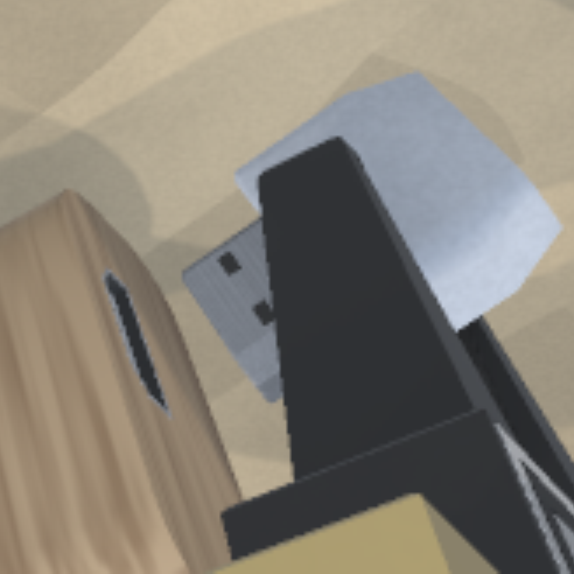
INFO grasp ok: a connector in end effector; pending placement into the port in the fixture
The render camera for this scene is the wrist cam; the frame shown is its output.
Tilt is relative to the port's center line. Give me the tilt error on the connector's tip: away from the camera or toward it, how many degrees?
Toward the camera, 9.0°
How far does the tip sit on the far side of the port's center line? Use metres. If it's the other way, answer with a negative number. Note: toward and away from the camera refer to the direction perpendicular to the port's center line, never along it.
-0.014
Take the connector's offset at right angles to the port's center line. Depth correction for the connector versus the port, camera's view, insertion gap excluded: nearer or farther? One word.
farther
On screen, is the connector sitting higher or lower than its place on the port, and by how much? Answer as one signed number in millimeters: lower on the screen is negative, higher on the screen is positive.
-3 mm
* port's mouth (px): (132, 335)
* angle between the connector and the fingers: 105.2°
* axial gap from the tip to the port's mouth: 0.011 m
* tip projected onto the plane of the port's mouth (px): (112, 385)
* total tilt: 11.0°
